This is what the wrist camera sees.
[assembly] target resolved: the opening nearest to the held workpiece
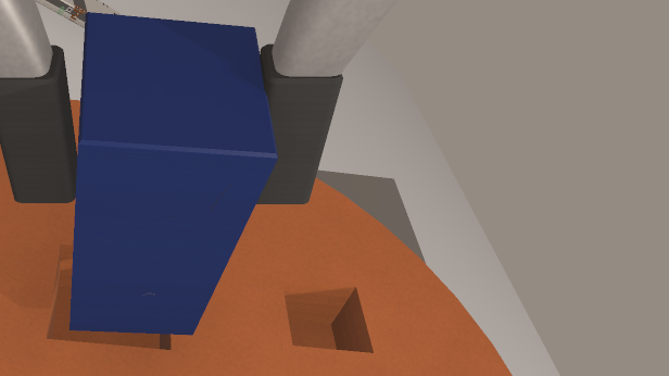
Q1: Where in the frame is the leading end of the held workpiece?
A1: (131, 279)

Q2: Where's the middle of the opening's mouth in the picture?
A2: (112, 294)

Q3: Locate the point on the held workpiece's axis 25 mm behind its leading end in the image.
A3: (146, 209)

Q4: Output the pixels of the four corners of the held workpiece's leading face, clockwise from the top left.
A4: (75, 227), (186, 233), (192, 335), (69, 331)

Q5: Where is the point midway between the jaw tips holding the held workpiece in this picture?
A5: (160, 185)

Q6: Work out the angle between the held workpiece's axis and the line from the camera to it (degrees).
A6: 29°

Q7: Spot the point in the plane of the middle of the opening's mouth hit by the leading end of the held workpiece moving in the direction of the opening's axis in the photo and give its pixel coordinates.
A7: (128, 295)

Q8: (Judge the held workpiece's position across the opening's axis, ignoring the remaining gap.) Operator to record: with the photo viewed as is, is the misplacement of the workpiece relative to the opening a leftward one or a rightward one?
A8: Rightward

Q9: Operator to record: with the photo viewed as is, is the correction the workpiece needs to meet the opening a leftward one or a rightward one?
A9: Leftward

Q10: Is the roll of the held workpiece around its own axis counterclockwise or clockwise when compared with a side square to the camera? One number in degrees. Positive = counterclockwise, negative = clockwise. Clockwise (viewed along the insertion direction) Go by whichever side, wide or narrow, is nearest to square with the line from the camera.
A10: 11

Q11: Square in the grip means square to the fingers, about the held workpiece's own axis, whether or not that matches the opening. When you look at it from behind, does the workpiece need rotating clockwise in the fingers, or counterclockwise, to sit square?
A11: clockwise

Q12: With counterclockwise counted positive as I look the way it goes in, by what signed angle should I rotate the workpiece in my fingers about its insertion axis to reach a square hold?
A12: -2°

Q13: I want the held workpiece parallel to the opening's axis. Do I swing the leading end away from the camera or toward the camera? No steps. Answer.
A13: Toward

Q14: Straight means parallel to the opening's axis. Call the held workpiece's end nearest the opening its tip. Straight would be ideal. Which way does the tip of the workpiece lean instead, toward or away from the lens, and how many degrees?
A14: Away from the lens, 9°
